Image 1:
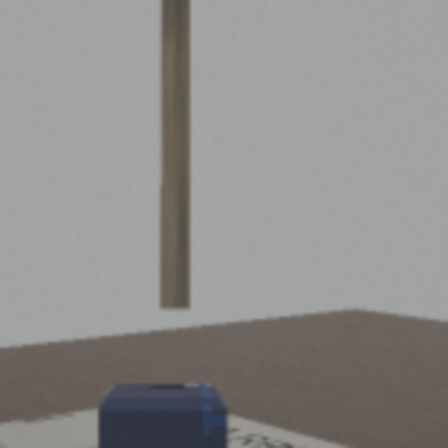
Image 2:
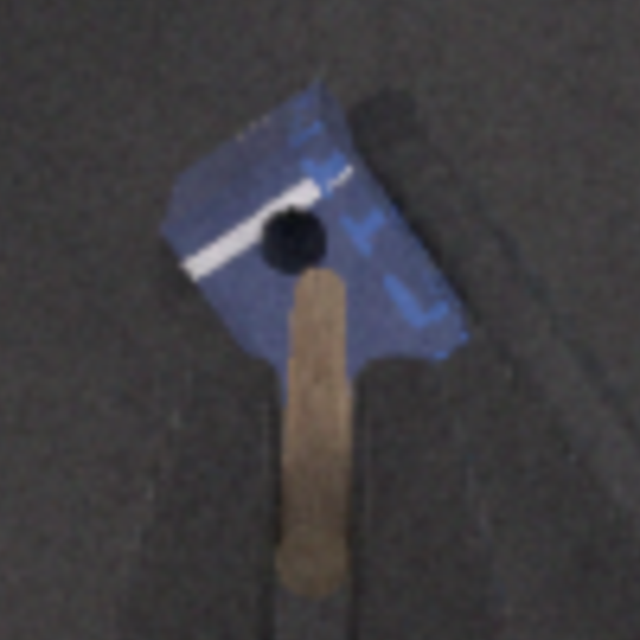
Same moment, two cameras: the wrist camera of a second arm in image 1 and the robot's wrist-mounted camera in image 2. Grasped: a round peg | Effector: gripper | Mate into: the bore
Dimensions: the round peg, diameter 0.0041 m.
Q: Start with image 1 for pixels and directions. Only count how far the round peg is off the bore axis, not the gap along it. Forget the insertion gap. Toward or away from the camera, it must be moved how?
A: Away from the camera
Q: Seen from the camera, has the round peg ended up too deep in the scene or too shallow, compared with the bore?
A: Too shallow
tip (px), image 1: (174, 309)
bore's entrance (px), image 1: (168, 386)
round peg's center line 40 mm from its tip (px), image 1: (175, 21)
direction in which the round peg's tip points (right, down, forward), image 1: [0.00, 1.00, -0.10]
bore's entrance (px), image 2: (292, 241)
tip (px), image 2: (319, 293)
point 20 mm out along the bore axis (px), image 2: (289, 296)
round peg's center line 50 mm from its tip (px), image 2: (315, 480)
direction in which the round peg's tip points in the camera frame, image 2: [0.01, -0.02, 1.00]
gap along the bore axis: 11 mm
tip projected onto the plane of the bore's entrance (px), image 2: (320, 263)
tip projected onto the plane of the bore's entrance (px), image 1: (174, 388)
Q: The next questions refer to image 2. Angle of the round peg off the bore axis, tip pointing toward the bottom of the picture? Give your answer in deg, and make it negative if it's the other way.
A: 0
